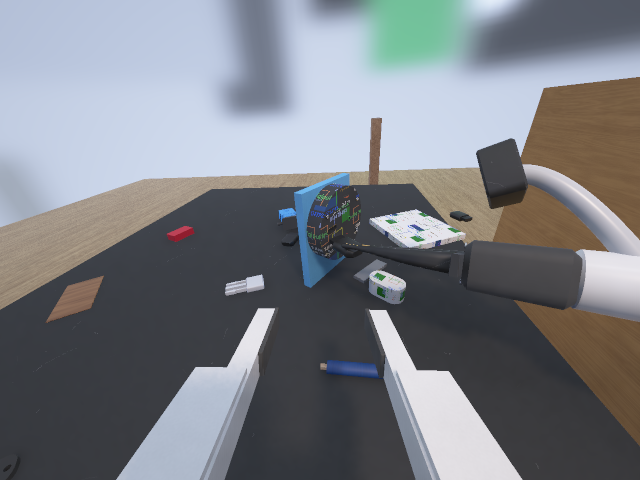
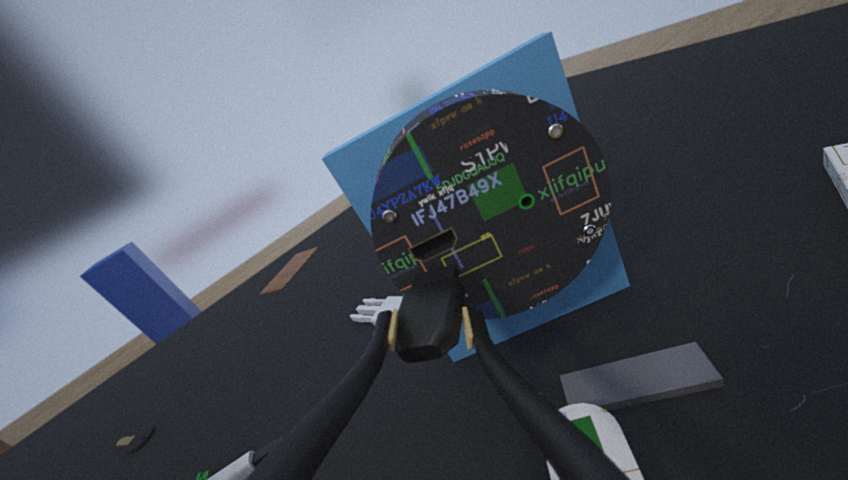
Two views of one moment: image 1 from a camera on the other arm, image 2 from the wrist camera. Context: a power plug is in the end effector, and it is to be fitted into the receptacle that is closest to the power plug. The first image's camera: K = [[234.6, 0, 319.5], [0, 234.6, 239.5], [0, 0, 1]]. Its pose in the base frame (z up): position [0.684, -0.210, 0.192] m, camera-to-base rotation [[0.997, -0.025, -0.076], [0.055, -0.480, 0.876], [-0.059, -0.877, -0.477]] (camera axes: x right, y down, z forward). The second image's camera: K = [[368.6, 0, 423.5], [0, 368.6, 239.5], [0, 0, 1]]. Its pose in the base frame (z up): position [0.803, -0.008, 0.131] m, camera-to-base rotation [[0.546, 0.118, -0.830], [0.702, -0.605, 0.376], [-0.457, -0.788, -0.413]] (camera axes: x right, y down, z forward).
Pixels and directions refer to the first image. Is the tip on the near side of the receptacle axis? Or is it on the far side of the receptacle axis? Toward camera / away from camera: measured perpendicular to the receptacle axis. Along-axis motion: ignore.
Far side
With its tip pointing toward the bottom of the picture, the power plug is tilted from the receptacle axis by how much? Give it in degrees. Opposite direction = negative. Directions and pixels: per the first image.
-11
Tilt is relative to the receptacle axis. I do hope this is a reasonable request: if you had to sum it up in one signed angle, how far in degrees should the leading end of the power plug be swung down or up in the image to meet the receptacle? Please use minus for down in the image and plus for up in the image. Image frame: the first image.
-11°
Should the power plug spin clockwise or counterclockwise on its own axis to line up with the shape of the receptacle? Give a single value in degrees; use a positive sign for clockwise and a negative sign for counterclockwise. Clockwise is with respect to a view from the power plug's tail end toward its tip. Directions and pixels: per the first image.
-1
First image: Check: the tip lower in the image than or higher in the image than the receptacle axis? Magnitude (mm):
Lower, 10 mm
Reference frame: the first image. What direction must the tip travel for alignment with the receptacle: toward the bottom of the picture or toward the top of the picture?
Up
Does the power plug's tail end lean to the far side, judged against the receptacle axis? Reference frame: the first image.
No
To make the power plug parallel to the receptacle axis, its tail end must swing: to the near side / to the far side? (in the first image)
Far side
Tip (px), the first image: [335, 239]
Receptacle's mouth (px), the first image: [332, 230]
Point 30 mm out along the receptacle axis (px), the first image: [353, 235]
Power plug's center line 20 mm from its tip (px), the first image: [345, 246]
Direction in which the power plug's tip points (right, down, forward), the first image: [-0.58, -0.39, 0.71]
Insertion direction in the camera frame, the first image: [-0.80, -0.24, 0.55]
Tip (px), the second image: [438, 275]
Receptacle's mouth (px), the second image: [434, 246]
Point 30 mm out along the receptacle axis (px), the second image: [442, 285]
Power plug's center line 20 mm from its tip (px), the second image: [430, 310]
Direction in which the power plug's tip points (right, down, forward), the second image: [0.19, -0.57, 0.80]
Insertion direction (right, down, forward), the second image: [-0.06, -0.43, 0.90]
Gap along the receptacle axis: 7 mm
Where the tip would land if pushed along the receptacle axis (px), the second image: [437, 267]
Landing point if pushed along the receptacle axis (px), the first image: [330, 238]
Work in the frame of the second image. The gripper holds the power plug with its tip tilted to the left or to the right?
The tip is tilted to the right.
